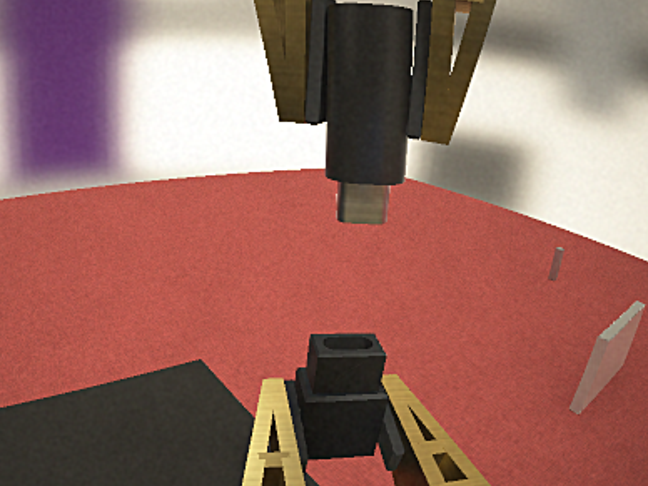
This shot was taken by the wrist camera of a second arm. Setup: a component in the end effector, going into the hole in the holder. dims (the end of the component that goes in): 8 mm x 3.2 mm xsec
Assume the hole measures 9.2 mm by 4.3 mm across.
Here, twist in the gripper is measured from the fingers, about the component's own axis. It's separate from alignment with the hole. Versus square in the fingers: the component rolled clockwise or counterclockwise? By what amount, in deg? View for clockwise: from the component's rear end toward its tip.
16° counterclockwise
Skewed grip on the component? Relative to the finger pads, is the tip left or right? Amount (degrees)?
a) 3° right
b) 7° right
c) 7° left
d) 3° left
a
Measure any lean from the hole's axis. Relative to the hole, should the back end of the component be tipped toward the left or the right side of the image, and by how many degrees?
Toward the right side, 2 degrees
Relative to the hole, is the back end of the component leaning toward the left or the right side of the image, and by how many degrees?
Toward the left side, 2 degrees
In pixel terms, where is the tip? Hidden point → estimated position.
(361, 220)
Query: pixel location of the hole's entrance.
(348, 343)
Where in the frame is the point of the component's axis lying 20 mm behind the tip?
(368, 89)
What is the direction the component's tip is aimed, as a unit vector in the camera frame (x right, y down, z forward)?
[0.01, 0.91, 0.42]
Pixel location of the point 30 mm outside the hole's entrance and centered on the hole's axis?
(370, 172)
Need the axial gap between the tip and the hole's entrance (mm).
22.6
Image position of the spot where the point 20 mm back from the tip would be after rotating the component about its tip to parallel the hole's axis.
(374, 90)
